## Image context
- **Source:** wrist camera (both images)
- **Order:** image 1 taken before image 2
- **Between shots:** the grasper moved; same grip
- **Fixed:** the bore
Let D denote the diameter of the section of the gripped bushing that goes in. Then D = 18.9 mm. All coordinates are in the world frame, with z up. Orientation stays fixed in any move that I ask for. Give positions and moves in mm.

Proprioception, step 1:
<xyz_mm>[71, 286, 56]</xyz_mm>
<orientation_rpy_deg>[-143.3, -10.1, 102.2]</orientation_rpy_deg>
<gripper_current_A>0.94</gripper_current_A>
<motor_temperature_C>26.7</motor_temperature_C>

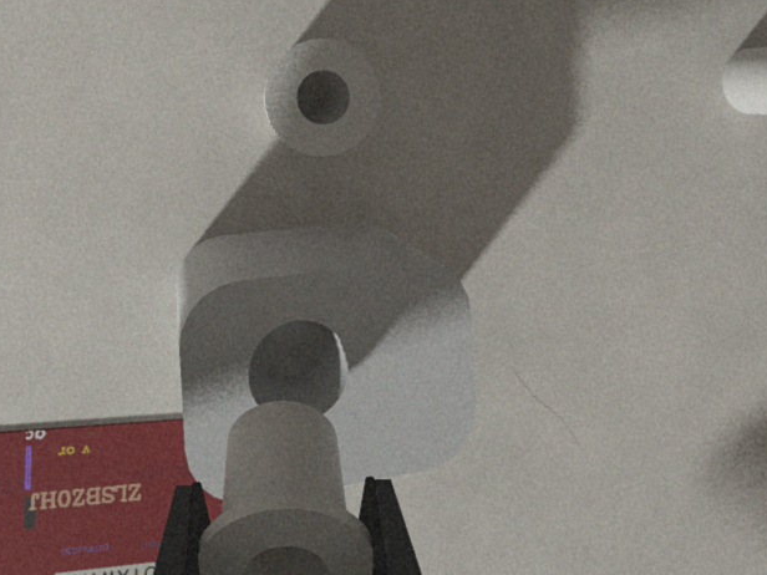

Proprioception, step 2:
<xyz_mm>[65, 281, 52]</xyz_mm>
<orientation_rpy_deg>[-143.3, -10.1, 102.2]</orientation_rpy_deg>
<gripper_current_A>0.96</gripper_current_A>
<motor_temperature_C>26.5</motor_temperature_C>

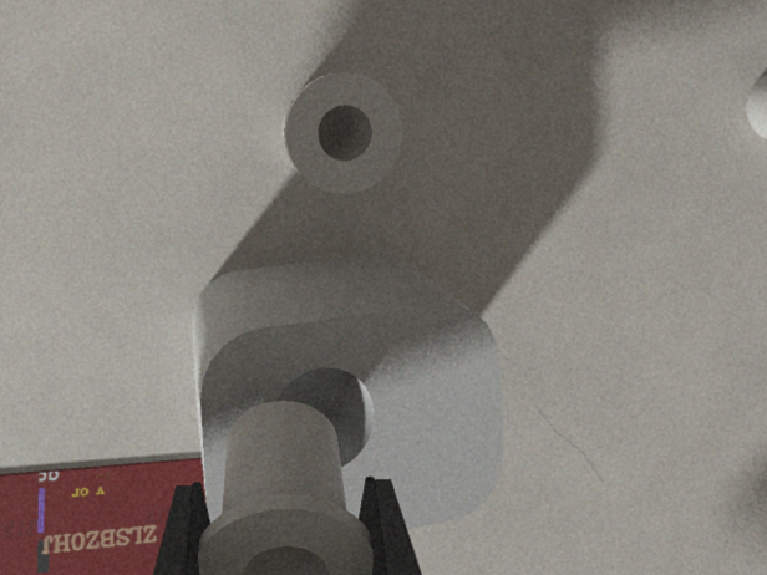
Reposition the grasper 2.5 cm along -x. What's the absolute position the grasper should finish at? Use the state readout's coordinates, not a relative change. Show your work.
Now at [65, 281, 52]
Move by [-25, 0, 0]
x: 65 - 25 = 40
y: 281 + 0 = 281
z: 52 + 0 = 52
Final answer: [40, 281, 52]
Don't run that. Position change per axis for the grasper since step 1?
[-6, -5, -4]
